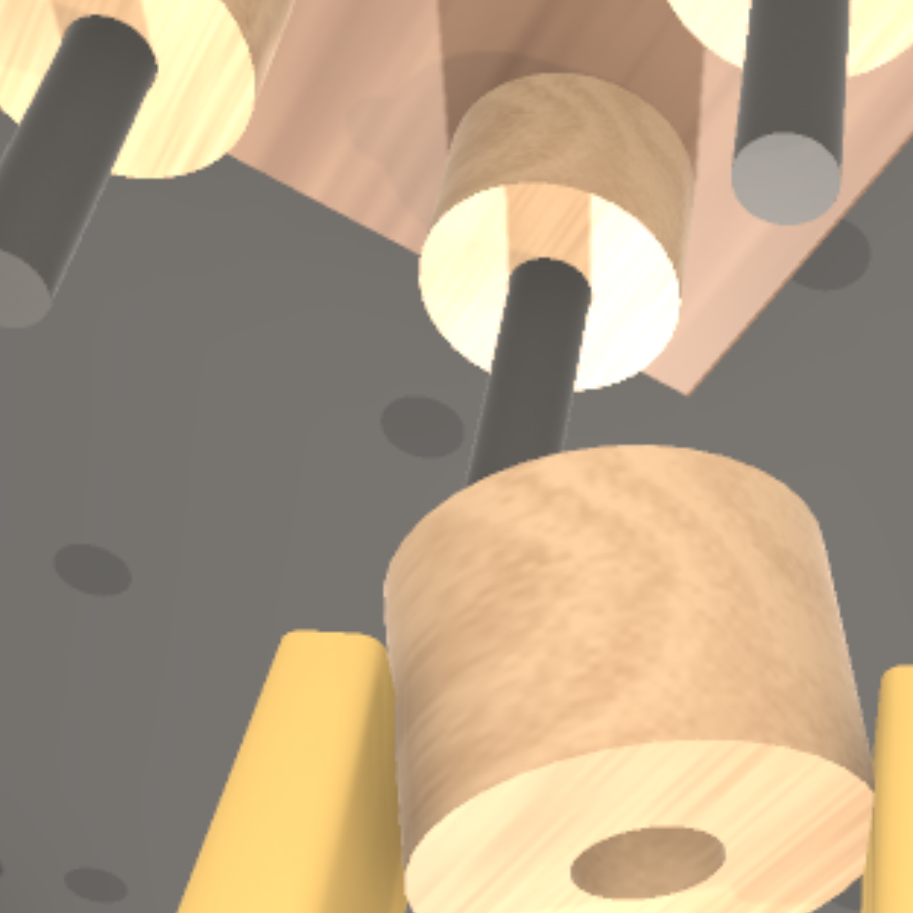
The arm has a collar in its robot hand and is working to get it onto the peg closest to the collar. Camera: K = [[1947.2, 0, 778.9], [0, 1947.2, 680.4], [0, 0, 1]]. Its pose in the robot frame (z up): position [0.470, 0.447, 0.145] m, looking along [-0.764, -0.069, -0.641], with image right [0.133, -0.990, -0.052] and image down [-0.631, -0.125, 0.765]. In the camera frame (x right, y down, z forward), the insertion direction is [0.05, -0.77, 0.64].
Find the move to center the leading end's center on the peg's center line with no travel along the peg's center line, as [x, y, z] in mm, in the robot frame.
[-0.6, -9.0, 0.0]
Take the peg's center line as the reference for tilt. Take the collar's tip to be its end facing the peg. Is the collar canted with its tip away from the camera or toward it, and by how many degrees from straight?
Tip toward the camera, 7°
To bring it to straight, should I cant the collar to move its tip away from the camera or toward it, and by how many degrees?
Tip away from the camera, 7°
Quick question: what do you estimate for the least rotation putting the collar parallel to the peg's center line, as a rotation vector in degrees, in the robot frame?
[-13, 7, 0]
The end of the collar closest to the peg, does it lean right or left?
It leans left.
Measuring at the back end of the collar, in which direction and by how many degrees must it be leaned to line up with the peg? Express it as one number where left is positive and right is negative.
+13°
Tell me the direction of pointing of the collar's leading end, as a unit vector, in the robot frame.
[0.11, 0.23, -0.97]
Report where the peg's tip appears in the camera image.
(785, 180)
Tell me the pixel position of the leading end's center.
(607, 582)
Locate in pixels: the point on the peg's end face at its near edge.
(792, 133)
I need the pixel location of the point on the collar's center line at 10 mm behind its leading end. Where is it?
(627, 720)
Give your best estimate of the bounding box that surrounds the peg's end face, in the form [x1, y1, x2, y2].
[731, 132, 840, 225]
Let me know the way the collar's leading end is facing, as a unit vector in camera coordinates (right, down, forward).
[-0.16, -0.84, 0.52]
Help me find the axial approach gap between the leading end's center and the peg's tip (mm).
44 mm
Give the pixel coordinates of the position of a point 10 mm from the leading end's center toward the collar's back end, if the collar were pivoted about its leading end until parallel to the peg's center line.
(588, 708)
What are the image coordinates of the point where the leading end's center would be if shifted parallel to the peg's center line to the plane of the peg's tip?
(670, 157)
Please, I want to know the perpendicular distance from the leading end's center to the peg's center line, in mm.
9 mm
